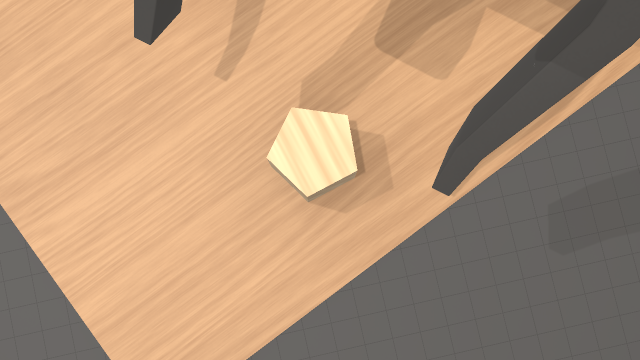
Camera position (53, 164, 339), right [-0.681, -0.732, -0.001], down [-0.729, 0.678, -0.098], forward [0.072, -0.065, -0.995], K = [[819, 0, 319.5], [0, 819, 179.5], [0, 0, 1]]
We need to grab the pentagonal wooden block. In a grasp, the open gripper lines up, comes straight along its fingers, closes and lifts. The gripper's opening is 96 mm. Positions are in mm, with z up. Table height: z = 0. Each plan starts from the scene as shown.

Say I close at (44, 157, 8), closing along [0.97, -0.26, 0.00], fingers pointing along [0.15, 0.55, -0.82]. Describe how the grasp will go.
A finger hits the pentagonal wooden block on the way in.

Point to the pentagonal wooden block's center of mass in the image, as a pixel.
(314, 154)

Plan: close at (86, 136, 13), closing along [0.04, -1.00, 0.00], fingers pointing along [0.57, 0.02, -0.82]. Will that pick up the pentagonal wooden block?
Yes

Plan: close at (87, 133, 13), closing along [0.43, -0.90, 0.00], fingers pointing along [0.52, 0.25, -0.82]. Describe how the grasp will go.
It's held firmly, and lifts cleanly.

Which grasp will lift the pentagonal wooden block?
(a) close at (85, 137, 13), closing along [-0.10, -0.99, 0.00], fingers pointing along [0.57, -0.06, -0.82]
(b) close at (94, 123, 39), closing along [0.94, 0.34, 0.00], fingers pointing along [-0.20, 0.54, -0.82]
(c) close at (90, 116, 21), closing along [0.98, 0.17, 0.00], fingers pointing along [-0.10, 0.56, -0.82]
(a)

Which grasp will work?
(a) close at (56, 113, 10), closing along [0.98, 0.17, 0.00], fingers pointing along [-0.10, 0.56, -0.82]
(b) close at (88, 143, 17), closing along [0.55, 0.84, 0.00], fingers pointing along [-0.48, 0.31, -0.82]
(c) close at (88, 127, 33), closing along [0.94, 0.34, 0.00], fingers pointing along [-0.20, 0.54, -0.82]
(b)

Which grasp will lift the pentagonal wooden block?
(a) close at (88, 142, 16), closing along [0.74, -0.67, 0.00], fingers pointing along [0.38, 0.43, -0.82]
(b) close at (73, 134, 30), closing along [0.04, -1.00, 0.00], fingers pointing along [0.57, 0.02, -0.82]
(a)

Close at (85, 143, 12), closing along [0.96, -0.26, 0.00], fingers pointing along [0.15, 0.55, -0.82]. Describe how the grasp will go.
It's held firmly, and lifts cleanly.
